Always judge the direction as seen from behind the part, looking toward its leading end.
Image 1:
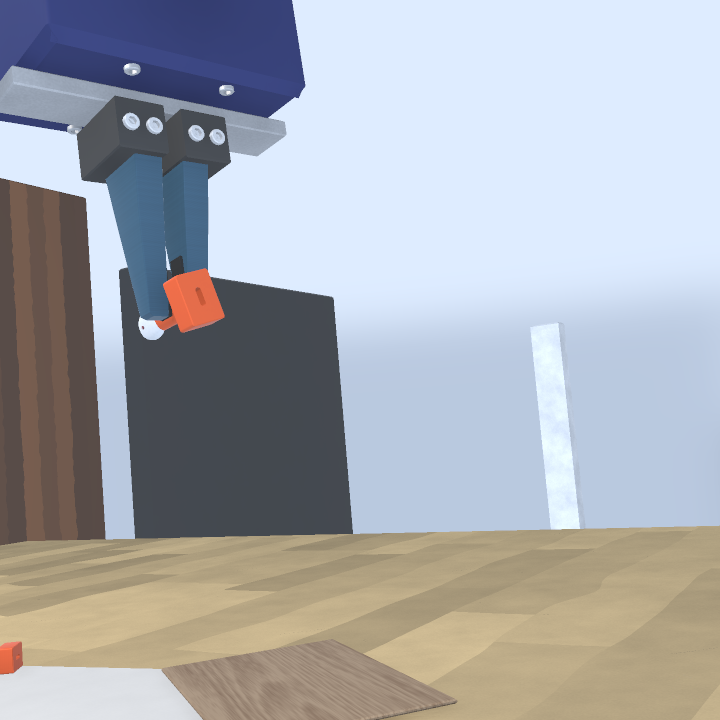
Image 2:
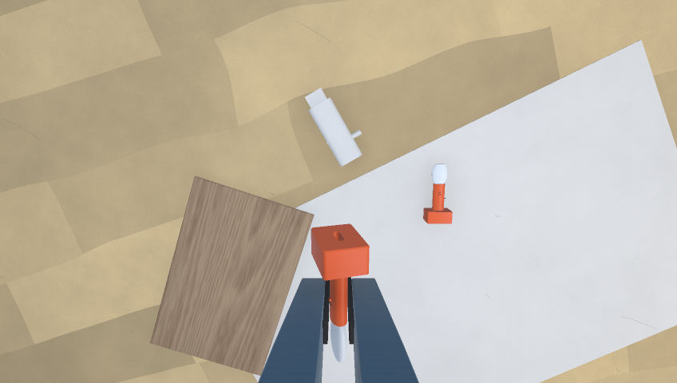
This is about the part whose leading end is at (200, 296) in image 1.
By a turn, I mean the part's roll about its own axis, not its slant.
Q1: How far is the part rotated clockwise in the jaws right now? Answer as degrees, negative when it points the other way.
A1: 15
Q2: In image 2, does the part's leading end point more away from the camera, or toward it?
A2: Toward
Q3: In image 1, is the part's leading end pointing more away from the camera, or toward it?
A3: Toward
